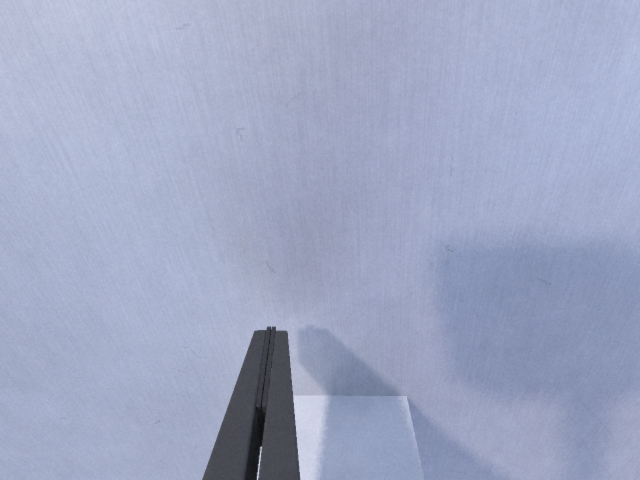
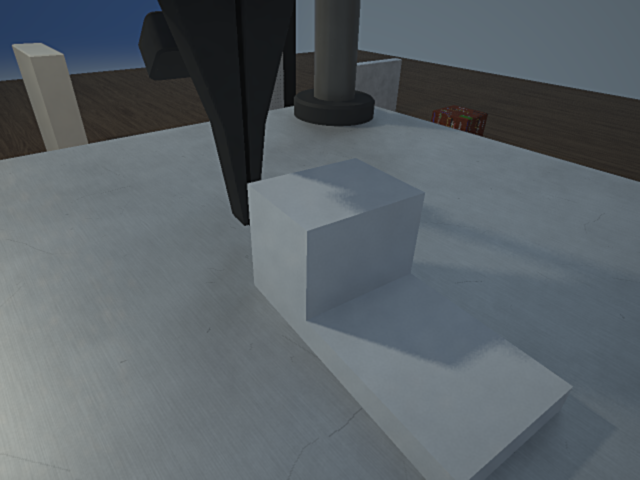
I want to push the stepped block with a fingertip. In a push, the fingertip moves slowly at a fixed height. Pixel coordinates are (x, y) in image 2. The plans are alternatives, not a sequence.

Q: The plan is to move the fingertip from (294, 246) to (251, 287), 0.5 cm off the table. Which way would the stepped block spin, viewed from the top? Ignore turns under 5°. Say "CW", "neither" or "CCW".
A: CCW

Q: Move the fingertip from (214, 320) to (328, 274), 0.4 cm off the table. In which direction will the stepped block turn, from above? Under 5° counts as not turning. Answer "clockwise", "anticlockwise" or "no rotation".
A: clockwise

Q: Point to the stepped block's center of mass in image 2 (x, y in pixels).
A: (355, 271)

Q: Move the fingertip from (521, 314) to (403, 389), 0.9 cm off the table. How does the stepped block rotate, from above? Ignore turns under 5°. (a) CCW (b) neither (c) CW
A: c

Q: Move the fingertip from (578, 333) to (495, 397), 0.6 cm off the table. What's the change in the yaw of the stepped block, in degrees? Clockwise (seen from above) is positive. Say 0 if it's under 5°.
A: 16

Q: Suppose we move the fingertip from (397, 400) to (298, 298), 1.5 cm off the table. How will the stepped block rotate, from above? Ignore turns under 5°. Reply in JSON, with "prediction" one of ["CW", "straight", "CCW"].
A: {"prediction": "CW"}

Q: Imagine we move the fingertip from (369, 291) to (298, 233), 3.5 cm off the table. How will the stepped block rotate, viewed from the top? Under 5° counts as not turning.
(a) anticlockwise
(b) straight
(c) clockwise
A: c

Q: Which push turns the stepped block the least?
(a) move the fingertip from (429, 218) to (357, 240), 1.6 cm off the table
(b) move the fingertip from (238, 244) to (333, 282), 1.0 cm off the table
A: (b)
